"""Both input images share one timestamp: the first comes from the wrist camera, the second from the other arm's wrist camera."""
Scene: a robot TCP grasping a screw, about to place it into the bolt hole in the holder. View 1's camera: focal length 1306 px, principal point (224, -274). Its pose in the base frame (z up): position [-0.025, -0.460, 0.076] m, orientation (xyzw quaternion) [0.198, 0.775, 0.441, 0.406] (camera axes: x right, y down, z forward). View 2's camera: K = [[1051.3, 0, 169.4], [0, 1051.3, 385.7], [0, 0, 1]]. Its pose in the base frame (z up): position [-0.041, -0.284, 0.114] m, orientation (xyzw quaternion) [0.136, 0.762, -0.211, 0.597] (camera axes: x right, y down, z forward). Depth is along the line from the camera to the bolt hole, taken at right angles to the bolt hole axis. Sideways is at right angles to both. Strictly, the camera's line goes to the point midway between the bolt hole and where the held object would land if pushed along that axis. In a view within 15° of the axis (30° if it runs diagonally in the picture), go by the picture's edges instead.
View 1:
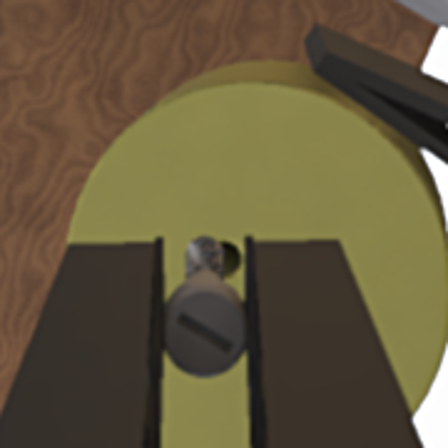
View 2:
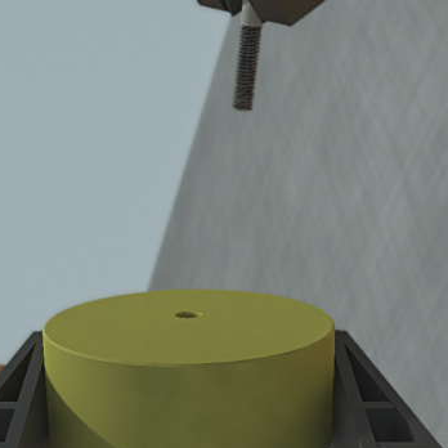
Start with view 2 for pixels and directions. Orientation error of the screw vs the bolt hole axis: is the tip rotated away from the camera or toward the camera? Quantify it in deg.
7° away
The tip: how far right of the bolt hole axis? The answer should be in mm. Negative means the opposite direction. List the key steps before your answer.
Tip at (241, 109), bolt hole at (188, 314)
Gap along the axis ≈ 27.1 mm
Pushed straight in, it lands at (241, 309)
Its miss has a component of 53.4 px right
Scale that way ≈ 7.2 px/mm
Offset = 53.4 / 7.2 = 7.4 mm
=> 7.4
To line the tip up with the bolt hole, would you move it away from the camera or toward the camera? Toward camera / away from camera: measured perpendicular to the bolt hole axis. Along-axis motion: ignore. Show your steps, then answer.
View 2: tip at (241, 109), bolt hole at (188, 314)
View 1: tip at (204, 254), bolt hole at (225, 258)
Let g be the gap along the axis, d the offset away from view 2's camera, and s the offset to the right in view 2
s ≈ 7.4 mm
In view 2 it looks 26.9 mm out along the axis: 0.97 g + 0.25 d - 0.01 s = 26.9
In view 1 it looks -1.7 mm across the axis (right is positive): -0.99 d + 0.14 s = -1.7
Solving: g = 27.1 mm, d = 2.8 mm
=> Toward
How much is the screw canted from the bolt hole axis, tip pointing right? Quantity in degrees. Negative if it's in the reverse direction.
-7
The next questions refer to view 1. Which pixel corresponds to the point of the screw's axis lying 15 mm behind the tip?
(204, 308)
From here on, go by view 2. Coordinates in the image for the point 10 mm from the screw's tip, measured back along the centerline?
(251, 30)
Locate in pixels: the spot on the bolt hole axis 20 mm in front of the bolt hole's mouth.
(186, 167)
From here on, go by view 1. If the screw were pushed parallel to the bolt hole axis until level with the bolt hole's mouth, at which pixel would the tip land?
(247, 180)
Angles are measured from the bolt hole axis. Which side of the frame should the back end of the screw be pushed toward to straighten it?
Left
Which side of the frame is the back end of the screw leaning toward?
Right
